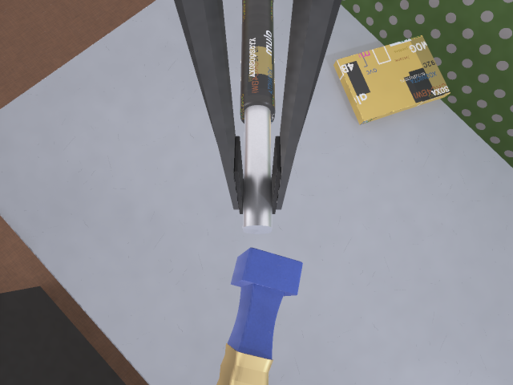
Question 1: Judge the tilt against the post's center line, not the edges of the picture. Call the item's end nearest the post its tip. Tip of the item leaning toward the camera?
No
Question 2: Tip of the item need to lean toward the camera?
Yes
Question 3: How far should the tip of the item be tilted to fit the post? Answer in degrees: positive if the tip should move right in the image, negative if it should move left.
-13°
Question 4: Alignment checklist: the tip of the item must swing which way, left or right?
left
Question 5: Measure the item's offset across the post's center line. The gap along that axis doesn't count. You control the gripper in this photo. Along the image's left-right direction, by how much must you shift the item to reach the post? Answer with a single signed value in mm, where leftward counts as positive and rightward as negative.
+5 mm
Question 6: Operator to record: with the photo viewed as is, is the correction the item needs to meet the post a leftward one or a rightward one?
Leftward
